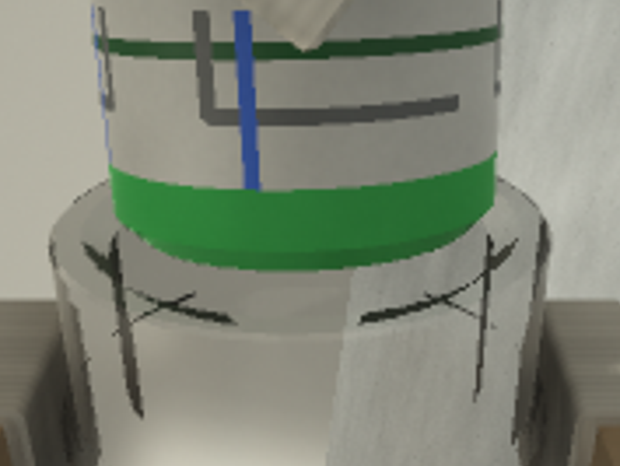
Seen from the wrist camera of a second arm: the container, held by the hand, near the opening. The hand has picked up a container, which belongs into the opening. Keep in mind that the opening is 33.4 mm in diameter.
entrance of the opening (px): [301, 216]
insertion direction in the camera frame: [0.00, 0.86, 0.50]
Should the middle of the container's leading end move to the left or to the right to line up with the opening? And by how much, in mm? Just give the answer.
0 mm
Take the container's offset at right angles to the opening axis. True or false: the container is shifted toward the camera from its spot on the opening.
True
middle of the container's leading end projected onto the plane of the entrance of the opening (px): [306, 240]
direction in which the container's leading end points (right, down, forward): [0.02, 0.92, 0.39]
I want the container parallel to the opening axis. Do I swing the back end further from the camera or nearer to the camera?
nearer
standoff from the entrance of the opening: 2 mm
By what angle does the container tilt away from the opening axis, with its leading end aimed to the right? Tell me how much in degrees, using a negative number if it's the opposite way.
1
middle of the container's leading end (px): [306, 220]
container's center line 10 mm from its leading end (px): [301, 94]
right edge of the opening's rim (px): [491, 212]
